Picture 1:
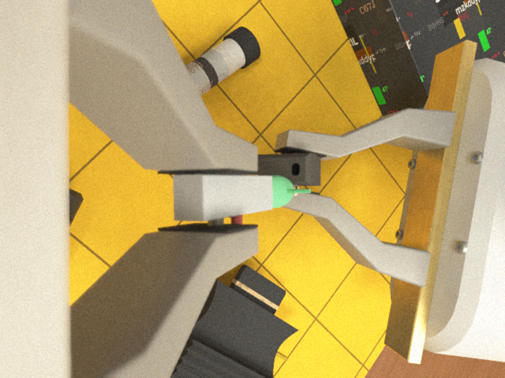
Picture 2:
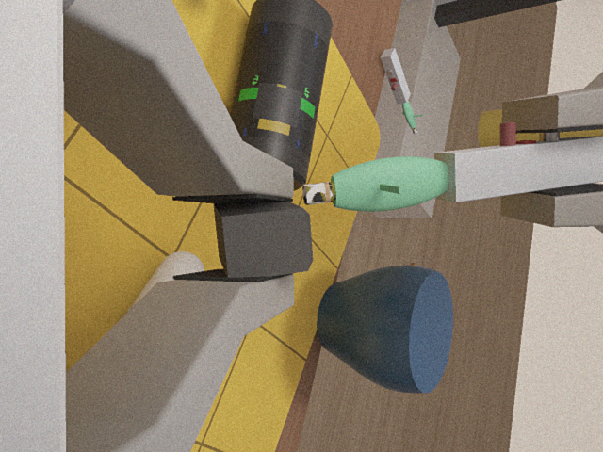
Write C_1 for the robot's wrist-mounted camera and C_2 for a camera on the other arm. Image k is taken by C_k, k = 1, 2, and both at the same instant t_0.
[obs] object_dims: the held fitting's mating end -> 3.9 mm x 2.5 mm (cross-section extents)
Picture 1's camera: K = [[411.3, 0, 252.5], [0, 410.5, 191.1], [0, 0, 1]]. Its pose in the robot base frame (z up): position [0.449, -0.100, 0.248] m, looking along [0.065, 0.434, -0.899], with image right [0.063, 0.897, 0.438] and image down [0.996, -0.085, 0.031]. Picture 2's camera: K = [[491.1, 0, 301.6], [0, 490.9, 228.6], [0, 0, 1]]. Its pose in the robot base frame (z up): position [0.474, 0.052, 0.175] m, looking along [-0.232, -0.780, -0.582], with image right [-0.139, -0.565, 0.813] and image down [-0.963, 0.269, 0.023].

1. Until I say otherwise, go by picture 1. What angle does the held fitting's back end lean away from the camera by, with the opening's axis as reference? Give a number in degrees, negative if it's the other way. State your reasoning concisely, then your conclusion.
If it were straight, the held fitting would be seen about 18° from end-on
It's seen about 20° from end-on
Its back end leans 20 - 18 = 2° further from the camera, so its tip points nearer to the camera
So: +2
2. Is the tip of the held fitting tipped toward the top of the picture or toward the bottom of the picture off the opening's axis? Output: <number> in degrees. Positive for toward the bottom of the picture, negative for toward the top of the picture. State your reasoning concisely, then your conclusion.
Tip at x=295, y=190
50 mm back along its center line: x=227, y=195
If it were straight, that would be at x=234, y=190
The difference has a component of 5.0 px toward the bottom of the picture
At about 4.01 px/mm, that's 5.0 / 4.01 = 1.2 mm
Its back end leans asin(1.2 / 50) = 1° that way, so its tip points toward the top of the picture
So: -1
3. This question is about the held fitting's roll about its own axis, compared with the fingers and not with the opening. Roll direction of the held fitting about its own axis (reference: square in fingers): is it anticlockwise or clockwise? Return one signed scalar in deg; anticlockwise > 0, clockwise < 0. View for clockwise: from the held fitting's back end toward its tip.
0
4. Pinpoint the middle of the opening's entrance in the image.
x=295, y=169
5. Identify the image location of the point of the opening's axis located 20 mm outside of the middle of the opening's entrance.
x=276, y=166
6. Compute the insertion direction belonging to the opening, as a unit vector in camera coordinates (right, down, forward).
[0.40, -0.01, 0.92]
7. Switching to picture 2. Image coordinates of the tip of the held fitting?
x=304, y=195
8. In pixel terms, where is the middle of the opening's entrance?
x=306, y=234
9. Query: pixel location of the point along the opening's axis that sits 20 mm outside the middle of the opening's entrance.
x=402, y=222
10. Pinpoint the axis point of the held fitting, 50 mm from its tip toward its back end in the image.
x=526, y=166
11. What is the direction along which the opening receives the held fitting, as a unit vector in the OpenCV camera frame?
[-0.97, 0.11, -0.23]
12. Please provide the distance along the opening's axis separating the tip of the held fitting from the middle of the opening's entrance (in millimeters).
0.2 mm
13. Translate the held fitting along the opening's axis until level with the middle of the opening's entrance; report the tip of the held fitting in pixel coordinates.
x=303, y=195
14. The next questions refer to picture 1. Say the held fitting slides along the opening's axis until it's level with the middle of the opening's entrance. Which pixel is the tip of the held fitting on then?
x=295, y=190
